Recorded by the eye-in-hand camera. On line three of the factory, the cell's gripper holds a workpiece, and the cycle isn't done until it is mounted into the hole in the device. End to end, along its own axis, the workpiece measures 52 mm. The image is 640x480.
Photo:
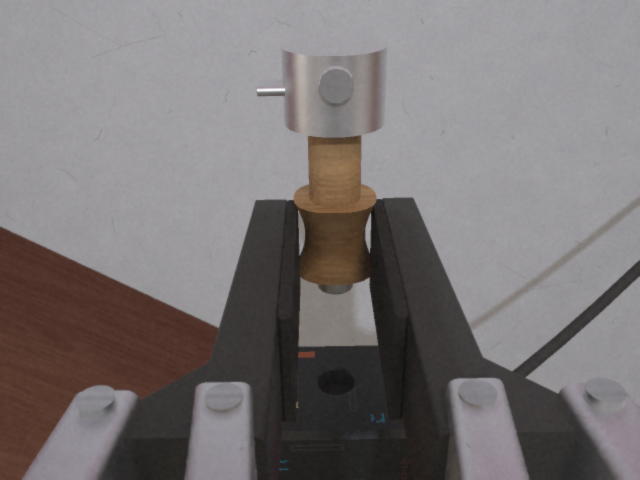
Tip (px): x=335, y=285
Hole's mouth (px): x=336, y=380
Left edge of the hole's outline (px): x=317, y=380
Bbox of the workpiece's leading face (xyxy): [318, 276, 352, 294]
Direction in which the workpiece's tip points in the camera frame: [0.02, 0.88, 0.47]
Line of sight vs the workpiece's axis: 58 degrees
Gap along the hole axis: 27.3 mm
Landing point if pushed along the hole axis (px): x=335, y=381
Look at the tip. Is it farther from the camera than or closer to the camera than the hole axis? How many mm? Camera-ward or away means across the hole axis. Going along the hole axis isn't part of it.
0.2 mm closer
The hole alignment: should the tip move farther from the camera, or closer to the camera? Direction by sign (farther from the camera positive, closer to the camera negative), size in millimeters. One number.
0.2
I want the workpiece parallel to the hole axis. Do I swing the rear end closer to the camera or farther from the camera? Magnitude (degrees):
0 degrees
